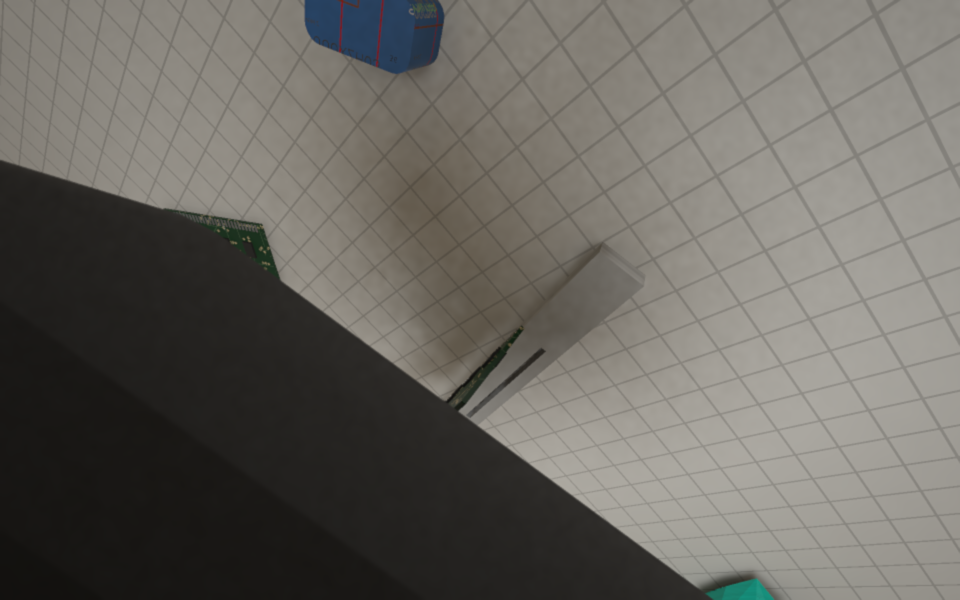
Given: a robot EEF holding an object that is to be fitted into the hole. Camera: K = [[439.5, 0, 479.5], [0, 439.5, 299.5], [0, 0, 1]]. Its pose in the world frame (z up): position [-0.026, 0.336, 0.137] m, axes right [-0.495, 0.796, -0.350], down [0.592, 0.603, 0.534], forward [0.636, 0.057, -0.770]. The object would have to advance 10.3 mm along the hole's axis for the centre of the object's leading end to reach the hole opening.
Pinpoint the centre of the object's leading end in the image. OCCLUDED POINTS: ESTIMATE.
[480, 368]

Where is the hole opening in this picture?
[501, 386]

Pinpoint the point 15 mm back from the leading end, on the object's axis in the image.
[462, 391]

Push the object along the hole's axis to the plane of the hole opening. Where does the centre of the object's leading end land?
[489, 352]

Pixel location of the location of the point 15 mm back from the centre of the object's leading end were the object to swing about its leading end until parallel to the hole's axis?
[466, 395]

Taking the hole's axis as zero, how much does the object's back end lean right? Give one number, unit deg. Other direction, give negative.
-8

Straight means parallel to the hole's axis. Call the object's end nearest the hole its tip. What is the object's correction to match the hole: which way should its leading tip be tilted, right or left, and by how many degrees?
Left, 8 degrees

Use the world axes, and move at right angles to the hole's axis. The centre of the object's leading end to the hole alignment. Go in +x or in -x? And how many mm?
11.9 mm +x

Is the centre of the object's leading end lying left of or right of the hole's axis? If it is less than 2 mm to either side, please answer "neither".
Left

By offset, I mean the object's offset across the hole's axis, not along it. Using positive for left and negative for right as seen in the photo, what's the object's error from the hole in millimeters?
+11.0 mm

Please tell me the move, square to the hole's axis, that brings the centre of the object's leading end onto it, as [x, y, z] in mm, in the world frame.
[11.9, 14.4, 0.0]

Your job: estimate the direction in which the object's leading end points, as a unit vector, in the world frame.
[-0.01, 0.14, -0.99]

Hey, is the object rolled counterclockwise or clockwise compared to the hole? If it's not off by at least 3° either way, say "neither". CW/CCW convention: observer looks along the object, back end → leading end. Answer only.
neither

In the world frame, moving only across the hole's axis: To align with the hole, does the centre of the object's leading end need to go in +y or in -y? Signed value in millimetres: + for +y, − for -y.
14.4

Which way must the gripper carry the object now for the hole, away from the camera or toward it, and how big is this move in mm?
Away from the camera, 15.1 mm.

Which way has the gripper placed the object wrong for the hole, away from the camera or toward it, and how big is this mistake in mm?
Toward the camera, 15.1 mm.
